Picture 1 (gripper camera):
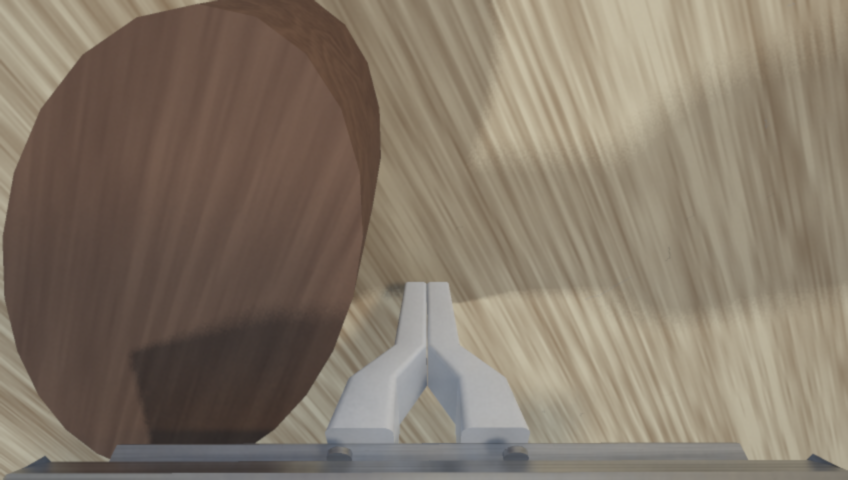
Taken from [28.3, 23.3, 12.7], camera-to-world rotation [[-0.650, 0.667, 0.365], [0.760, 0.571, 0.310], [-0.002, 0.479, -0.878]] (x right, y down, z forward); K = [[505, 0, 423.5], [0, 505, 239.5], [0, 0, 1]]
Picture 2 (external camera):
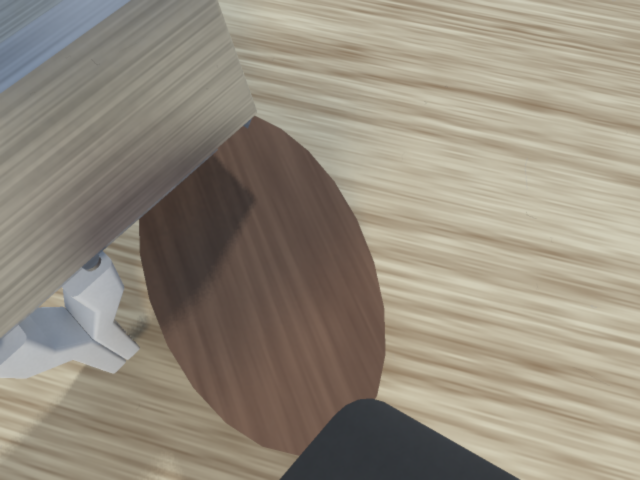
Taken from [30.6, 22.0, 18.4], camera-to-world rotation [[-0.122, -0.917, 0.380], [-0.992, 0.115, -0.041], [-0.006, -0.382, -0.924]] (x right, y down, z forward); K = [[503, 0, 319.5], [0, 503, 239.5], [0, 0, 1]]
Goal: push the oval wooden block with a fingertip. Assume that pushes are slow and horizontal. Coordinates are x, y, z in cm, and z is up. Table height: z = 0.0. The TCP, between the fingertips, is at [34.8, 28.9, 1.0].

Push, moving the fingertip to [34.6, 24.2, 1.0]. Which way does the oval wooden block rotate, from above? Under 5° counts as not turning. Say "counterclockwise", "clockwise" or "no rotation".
counterclockwise

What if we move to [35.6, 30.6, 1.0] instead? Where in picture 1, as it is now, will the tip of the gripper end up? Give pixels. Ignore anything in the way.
[453, 354]

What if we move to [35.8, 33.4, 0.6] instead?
[511, 391]

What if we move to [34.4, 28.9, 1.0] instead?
[434, 298]

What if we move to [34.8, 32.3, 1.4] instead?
[513, 373]
